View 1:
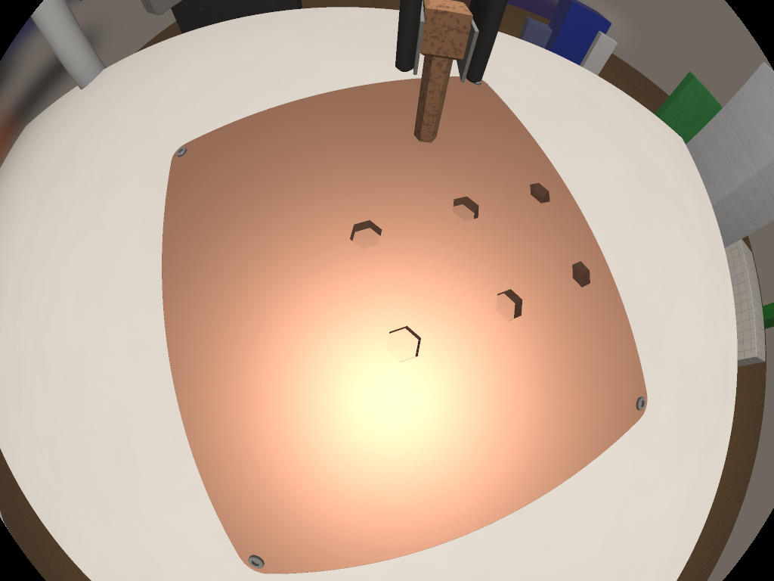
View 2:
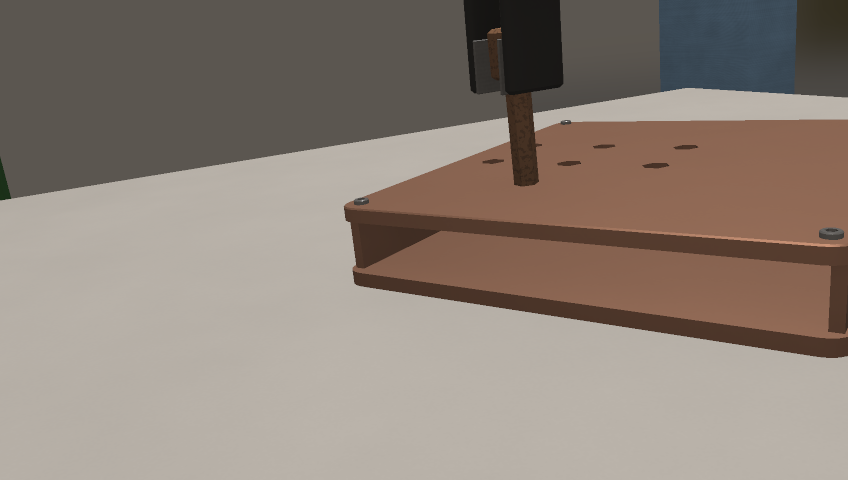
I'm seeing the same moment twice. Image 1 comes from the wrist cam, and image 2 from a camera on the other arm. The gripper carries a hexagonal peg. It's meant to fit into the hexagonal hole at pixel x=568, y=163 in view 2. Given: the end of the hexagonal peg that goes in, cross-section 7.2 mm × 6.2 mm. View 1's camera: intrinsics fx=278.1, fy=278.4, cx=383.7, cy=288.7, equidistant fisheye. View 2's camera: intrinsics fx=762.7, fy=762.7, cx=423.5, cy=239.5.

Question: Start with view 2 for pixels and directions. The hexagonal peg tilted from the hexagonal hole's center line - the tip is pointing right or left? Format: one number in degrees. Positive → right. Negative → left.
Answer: 1
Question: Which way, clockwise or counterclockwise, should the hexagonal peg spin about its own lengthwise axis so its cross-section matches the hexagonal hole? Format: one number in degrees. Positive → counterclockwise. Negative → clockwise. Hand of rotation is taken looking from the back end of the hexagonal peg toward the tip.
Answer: 23
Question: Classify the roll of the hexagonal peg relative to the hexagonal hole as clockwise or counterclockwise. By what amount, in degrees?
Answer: 23 degrees clockwise
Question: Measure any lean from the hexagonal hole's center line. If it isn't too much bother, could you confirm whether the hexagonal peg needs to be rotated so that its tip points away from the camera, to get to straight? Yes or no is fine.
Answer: No
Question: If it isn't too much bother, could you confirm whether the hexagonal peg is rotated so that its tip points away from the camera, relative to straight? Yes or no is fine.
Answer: Yes
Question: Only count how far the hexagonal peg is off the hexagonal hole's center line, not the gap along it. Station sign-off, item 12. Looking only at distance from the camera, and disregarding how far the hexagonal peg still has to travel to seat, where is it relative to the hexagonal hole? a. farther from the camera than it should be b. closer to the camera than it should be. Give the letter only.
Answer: b
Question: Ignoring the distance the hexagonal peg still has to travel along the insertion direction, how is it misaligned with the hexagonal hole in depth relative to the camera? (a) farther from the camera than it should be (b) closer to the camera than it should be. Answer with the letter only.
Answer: b
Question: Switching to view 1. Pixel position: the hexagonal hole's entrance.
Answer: [466, 208]
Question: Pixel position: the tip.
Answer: [425, 135]
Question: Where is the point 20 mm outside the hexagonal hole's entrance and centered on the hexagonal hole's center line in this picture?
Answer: [491, 159]
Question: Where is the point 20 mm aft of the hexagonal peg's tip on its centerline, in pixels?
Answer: [434, 83]
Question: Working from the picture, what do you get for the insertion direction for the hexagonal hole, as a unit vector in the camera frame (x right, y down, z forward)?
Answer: [-0.03, 0.27, 0.96]
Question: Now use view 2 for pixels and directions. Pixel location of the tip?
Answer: [526, 183]
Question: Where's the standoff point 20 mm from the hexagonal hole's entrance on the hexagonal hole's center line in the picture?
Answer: [565, 99]
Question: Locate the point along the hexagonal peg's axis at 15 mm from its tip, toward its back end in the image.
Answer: [521, 131]
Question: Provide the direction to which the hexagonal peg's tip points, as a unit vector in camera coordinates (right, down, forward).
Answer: [0.13, 0.94, 0.31]
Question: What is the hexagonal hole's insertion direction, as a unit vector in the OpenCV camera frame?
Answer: [0.10, 0.95, 0.28]
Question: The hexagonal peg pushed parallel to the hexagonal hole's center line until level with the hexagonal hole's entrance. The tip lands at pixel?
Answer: [526, 184]
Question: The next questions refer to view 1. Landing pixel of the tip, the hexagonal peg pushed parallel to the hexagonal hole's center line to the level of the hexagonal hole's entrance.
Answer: [425, 136]
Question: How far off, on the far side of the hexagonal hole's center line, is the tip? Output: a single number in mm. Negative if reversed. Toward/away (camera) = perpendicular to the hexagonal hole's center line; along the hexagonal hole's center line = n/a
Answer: 22.4
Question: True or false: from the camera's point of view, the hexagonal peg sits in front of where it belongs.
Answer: False
